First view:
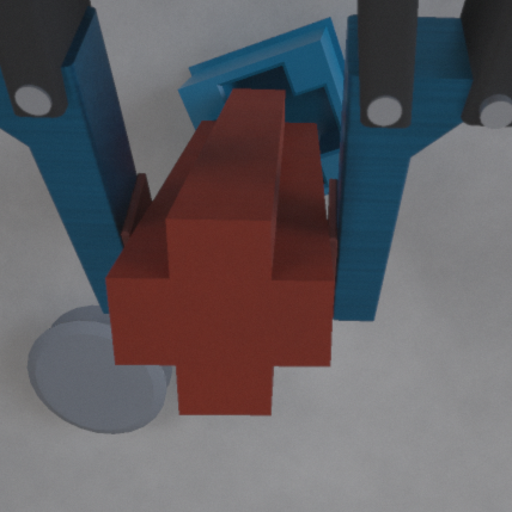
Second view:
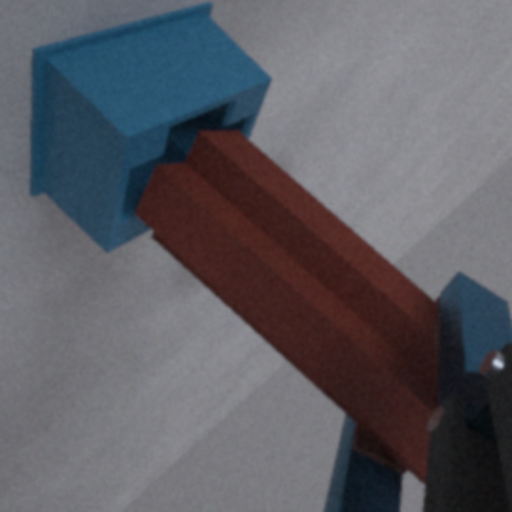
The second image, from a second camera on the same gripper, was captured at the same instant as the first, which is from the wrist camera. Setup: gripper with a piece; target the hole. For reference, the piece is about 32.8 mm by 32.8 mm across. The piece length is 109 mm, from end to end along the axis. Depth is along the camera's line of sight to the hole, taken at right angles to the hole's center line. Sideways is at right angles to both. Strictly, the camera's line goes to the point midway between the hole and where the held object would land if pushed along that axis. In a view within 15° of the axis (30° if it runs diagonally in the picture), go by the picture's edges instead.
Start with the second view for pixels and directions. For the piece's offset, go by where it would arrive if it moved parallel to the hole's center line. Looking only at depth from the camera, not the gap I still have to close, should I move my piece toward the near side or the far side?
Toward the near side.
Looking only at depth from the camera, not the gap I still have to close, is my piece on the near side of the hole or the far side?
It's on the far side.
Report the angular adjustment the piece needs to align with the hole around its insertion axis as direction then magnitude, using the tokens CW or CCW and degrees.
CCW 21
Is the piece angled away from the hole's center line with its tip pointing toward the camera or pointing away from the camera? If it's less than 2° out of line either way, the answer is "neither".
Away
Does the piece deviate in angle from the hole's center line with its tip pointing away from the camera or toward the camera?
Away
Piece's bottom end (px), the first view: [259, 147]
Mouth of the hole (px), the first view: [274, 137]
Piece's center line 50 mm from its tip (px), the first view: [248, 200]
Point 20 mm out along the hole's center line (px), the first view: [264, 160]
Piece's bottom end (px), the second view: [194, 184]
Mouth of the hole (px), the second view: [189, 166]
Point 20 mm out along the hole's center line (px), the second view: [246, 222]
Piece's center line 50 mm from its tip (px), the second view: [336, 310]
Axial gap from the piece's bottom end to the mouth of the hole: 2.4 mm
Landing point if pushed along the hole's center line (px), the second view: [187, 177]
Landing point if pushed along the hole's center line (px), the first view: [260, 144]
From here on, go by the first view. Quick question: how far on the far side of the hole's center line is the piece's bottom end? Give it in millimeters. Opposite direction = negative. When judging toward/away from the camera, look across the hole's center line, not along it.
3.8
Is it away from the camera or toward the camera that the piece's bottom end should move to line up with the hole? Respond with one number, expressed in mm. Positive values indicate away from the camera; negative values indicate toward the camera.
-3.8
